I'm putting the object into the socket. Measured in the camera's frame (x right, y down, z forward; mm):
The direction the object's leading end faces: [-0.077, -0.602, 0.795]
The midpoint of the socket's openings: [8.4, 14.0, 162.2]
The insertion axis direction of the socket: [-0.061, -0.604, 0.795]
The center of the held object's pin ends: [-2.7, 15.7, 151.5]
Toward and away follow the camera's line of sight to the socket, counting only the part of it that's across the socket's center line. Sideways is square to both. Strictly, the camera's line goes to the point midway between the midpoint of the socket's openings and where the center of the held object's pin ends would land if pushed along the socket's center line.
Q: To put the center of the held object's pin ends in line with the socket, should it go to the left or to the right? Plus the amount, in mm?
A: right, 11.2 mm
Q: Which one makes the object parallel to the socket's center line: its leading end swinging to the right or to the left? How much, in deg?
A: right, 1 degree
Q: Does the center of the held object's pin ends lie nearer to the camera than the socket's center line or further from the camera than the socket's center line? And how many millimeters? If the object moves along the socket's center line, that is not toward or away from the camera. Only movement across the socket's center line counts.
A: nearer, 6.2 mm
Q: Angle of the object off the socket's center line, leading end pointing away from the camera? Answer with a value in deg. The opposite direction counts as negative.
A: 0
